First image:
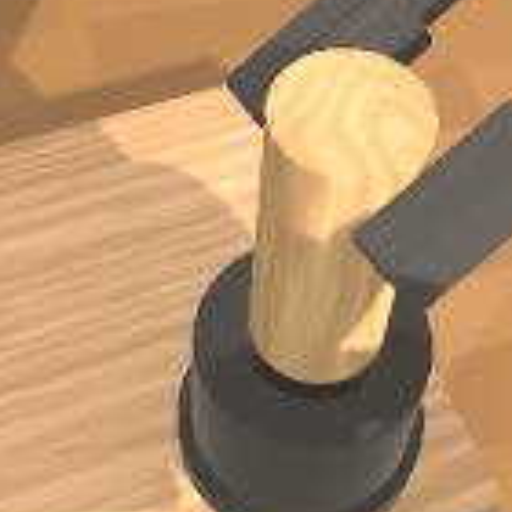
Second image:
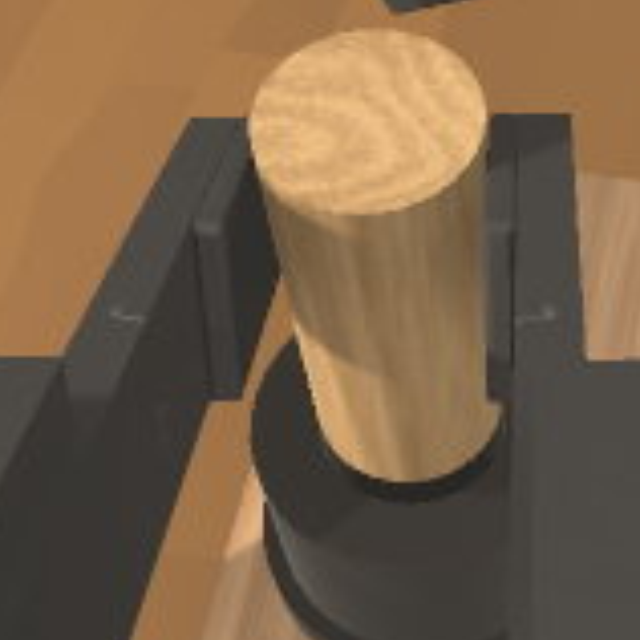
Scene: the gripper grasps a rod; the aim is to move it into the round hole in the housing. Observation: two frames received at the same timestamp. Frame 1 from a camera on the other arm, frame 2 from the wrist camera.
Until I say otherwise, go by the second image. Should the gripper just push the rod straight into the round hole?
Yes. It's lined up and straight, so slide it straight in.
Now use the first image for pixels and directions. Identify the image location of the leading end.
[316, 321]
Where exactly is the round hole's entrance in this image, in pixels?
[314, 336]
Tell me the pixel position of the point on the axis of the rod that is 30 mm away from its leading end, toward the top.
[342, 171]
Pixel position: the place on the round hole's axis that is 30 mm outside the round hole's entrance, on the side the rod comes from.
[338, 192]
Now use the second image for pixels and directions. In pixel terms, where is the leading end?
[408, 399]
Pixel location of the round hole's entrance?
[412, 419]
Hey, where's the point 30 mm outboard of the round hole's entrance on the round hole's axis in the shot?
[383, 226]
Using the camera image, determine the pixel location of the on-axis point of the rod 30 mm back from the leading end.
[378, 197]
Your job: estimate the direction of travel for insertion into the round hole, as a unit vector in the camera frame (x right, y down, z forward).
[0.00, 0.66, 0.75]
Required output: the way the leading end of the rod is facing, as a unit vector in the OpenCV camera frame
[0.00, 0.66, 0.75]
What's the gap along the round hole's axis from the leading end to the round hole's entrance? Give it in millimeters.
3.7 mm
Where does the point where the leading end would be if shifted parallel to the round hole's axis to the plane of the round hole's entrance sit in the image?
[412, 419]
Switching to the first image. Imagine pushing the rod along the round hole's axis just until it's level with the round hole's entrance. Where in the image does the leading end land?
[314, 336]
